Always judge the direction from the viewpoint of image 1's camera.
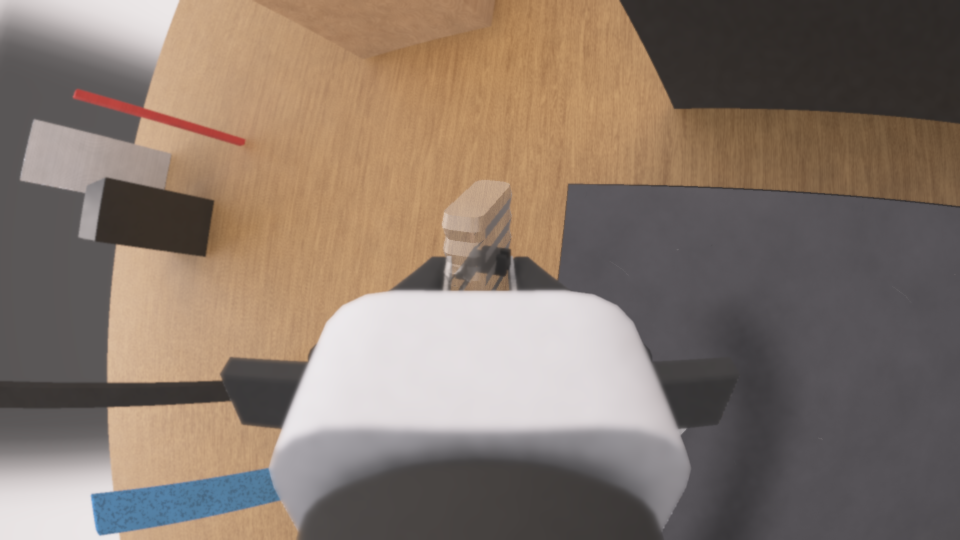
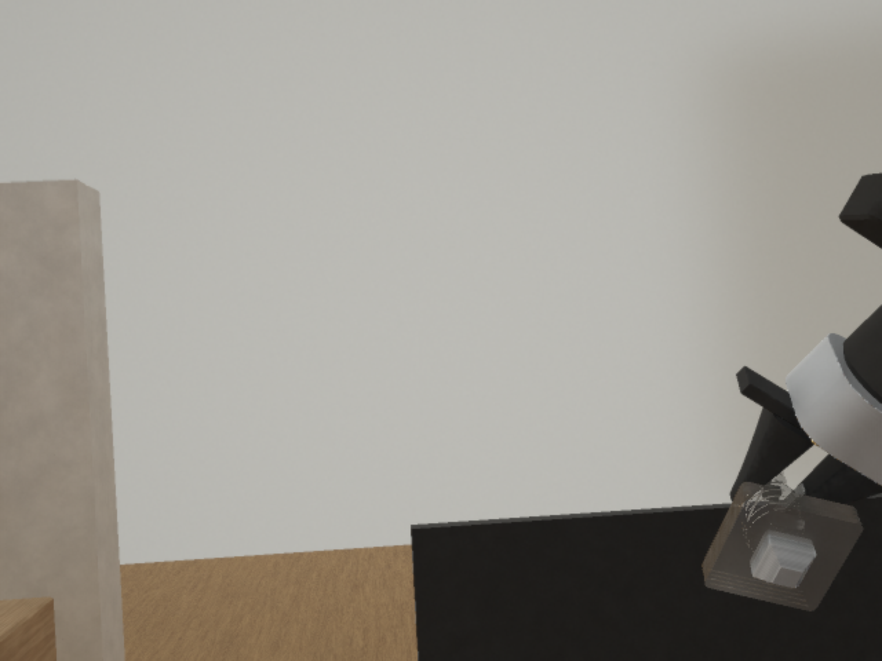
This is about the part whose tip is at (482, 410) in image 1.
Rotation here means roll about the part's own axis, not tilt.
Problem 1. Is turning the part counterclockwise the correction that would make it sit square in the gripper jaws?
Yes

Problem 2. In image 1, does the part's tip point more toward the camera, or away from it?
Away
